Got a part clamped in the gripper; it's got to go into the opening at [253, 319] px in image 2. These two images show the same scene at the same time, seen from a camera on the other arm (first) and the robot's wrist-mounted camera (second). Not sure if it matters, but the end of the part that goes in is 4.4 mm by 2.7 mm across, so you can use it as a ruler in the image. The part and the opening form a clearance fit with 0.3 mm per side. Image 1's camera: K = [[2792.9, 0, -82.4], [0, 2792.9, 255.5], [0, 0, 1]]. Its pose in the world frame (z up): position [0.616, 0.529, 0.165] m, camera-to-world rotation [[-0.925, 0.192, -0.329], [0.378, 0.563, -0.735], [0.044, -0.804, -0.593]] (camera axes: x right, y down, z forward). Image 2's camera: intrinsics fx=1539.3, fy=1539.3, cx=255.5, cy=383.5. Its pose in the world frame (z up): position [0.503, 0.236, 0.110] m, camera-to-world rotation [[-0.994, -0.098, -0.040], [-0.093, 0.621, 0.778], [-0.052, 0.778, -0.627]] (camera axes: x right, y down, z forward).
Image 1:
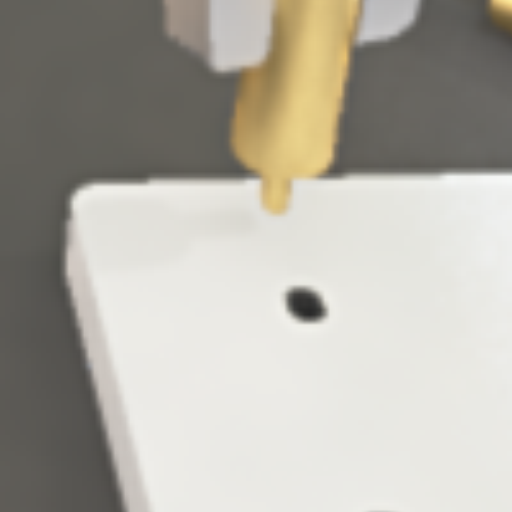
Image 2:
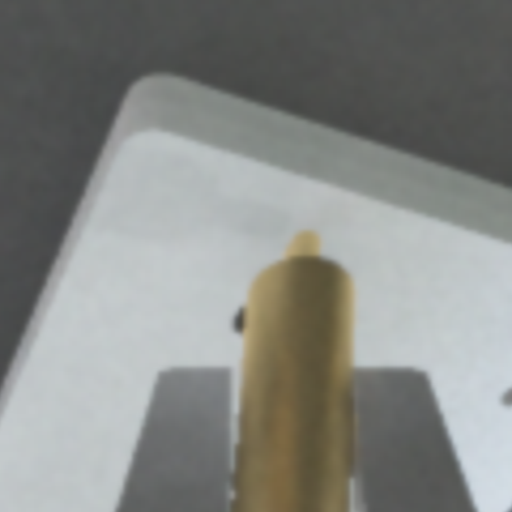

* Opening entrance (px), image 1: [305, 304]
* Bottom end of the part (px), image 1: [273, 202]
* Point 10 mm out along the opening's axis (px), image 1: [319, 217]
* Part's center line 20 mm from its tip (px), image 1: [299, 26]
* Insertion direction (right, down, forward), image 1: [-0.04, 0.80, 0.59]
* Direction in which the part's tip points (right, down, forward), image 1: [-0.04, 0.80, 0.59]
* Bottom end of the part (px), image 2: [303, 245]
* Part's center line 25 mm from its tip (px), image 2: [293, 461]
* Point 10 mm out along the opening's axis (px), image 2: [247, 397]
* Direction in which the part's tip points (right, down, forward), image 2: [0.05, -0.78, 0.63]
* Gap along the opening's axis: 1.9 mm
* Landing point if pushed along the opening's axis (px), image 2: [303, 230]
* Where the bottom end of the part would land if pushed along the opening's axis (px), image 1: [271, 218]
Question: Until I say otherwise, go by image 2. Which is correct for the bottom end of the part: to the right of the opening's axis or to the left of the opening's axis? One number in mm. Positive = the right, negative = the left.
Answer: 4.4
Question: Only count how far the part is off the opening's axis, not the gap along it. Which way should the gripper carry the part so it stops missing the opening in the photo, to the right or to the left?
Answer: It should carry it to the left.
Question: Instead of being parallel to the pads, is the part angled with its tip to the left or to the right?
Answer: Right
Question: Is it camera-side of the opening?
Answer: Yes.
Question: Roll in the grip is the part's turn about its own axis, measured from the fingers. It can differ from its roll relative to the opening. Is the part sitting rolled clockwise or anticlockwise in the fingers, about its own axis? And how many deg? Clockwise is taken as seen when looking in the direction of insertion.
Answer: Unclear from this view: somewhere between 30.0° clockwise and 3.0° anticlockwise. A closer look or another angle would help.
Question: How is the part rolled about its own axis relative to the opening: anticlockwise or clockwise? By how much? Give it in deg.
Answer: Hard to tell from this view: somewhere between 25.0° clockwise and 9.0° anticlockwise. I'd look again from closer, or from another side.
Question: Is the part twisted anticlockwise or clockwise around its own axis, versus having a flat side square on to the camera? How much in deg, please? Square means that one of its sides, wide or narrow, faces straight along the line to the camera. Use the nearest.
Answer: Unclear from this view: probably between 48.0° clockwise and 13.0° clockwise. I'd look again from closer, or from another side.
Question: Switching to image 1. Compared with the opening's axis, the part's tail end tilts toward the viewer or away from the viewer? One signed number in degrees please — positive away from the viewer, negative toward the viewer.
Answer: 0.0
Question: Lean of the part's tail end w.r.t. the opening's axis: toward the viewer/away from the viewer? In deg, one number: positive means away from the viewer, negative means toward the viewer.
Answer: 0.0
